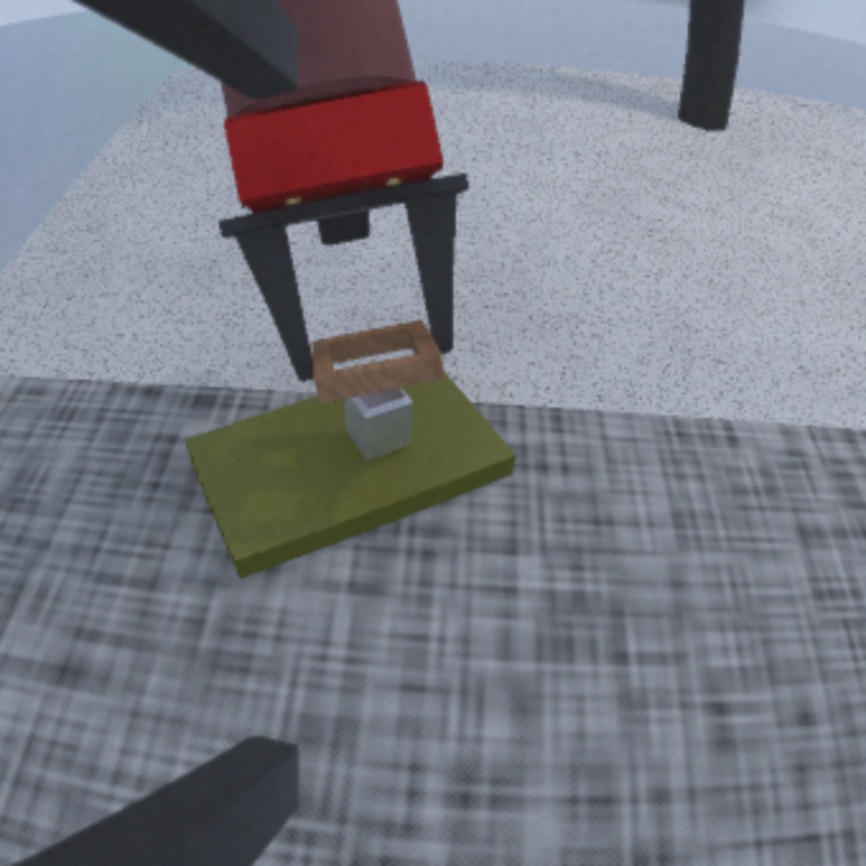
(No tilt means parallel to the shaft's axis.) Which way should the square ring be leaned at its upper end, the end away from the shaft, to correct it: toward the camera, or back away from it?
Toward the camera
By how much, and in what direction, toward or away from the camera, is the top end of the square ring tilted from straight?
19° away from the camera
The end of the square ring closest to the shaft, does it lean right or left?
It leans right.
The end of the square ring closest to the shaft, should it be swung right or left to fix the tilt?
It should be swung left.
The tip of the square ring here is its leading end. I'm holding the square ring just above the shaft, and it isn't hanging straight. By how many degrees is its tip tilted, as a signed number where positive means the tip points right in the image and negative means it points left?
9°
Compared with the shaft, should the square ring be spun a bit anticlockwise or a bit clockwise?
anticlockwise
